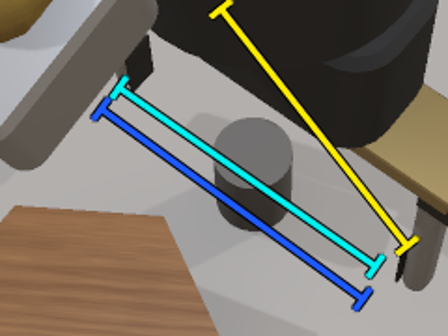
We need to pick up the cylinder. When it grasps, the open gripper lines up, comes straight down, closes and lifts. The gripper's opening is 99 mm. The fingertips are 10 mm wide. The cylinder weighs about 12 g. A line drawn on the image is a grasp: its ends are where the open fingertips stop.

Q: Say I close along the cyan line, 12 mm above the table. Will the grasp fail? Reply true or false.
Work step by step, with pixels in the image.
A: Open fingertips: [119, 87] and [375, 266]
Way in: clear.
The fingers overlap it by 19 mm from their tips.
Width at the pads: 23 mm
Once gripped, the pads press on it head-on.
Weight: about 12 g
Center of mass: [253, 175], 0 mm horizontally from the middle of where it's gripped
The pads can hold that.
Answer: false
